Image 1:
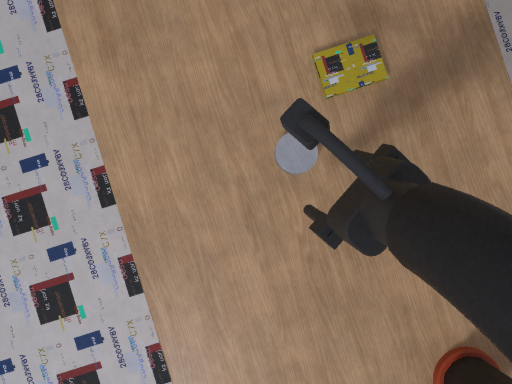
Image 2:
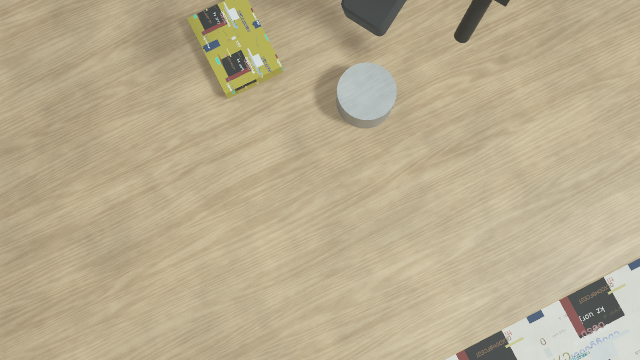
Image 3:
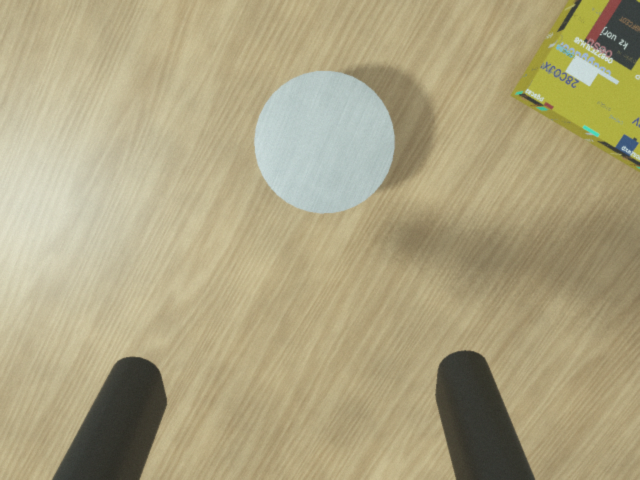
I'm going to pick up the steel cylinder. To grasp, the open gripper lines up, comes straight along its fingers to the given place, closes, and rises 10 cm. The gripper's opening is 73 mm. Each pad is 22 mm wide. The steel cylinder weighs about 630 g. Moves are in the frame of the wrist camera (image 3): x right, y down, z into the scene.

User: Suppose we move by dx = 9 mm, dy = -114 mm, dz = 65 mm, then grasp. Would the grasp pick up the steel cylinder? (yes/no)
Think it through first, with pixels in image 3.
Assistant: Open fingertips: (236, 51) and (420, 44)
Their height above the table: 27 mm
Way in: clear.
The fingers overlap it by 8 mm from their tips.
They meet a corner or a slope.
That's too steep for friction to hold.
Answer: no

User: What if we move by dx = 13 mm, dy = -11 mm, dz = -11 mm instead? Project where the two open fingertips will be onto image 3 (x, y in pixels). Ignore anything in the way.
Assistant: (205, 350) and (498, 344)

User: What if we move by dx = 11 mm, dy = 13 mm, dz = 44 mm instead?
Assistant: (233, 385) and (438, 382)
